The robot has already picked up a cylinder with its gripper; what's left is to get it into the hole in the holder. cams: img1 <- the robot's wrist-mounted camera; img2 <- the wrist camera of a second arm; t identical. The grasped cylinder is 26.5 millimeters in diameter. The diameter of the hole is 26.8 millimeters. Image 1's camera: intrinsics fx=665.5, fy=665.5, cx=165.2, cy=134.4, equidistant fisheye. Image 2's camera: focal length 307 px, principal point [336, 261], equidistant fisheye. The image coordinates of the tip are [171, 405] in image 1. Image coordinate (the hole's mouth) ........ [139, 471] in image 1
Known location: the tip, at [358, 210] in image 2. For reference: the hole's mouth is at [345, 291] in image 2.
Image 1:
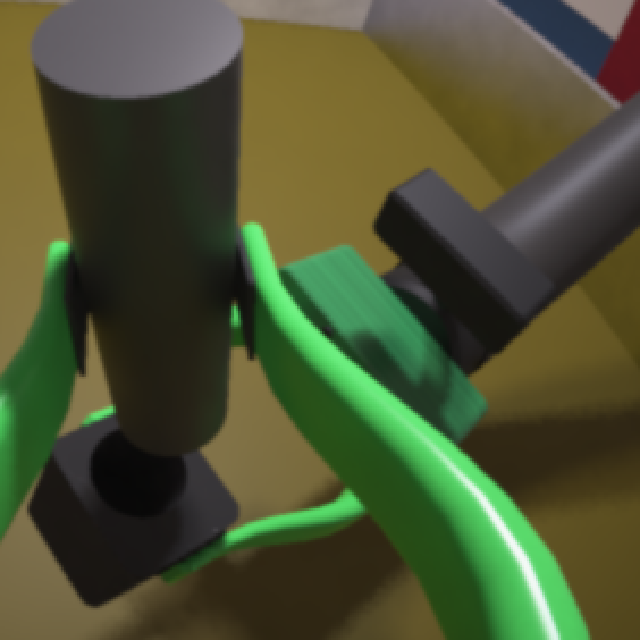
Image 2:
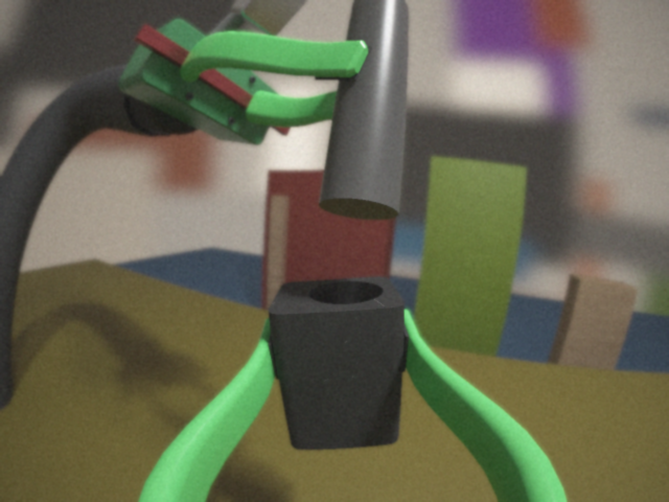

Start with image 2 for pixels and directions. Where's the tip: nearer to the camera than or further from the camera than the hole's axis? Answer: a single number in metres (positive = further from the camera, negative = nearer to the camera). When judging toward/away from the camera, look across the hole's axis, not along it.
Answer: -0.0036
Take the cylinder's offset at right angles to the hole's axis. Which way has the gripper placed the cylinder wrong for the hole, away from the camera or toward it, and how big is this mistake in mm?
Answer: Toward the camera, 3.6 mm.
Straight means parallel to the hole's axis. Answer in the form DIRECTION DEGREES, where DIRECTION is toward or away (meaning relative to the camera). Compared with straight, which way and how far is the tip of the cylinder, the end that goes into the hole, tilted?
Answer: toward 17
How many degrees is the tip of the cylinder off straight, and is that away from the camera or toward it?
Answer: 17°, toward the camera
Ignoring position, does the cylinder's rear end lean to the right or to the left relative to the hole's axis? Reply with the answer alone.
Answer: Right
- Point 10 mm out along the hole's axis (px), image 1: [149, 458]
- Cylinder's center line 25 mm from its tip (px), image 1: [165, 351]
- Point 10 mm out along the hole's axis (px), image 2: [344, 264]
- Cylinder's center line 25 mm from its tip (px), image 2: [366, 142]
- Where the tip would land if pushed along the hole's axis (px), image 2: [362, 293]
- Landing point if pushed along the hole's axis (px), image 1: [140, 448]
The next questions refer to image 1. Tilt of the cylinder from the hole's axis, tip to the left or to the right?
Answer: Right
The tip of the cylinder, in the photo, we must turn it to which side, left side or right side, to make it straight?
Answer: left
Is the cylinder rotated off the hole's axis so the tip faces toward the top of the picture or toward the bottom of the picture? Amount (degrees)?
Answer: 0 deg
